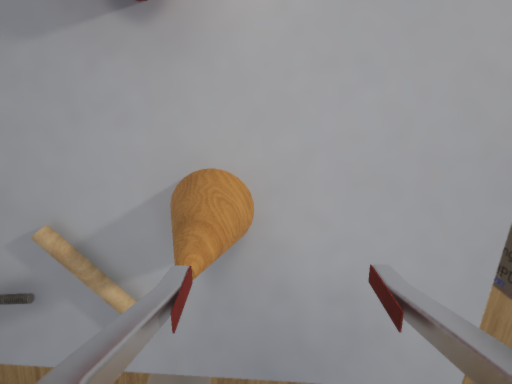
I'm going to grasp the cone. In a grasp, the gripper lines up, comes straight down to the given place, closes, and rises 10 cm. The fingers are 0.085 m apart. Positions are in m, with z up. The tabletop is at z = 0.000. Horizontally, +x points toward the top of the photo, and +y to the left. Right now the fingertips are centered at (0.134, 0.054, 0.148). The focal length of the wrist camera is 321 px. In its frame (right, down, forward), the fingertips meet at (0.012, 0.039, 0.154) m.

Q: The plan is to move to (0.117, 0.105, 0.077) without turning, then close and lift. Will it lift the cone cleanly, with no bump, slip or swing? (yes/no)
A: yes
